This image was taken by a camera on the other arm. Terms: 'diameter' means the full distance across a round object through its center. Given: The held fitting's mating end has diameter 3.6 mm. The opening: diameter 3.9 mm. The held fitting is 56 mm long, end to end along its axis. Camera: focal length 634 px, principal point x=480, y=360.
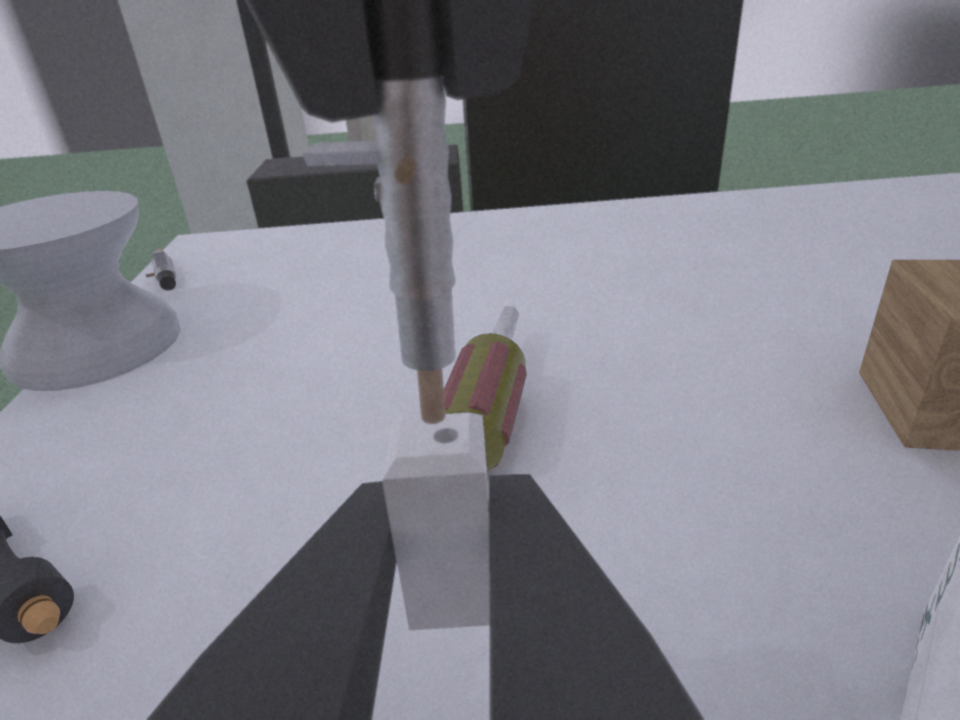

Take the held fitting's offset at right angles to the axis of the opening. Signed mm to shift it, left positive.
-2 mm
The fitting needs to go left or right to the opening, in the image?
Right
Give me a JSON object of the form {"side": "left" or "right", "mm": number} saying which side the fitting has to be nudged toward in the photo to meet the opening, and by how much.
{"side": "right", "mm": 2}
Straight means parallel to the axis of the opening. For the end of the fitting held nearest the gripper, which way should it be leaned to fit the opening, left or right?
left
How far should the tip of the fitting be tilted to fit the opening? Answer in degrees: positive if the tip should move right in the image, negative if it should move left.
+2°
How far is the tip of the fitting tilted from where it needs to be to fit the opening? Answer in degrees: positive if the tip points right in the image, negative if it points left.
-2°
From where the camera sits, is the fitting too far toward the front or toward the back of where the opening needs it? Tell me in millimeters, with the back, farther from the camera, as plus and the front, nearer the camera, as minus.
-3 mm
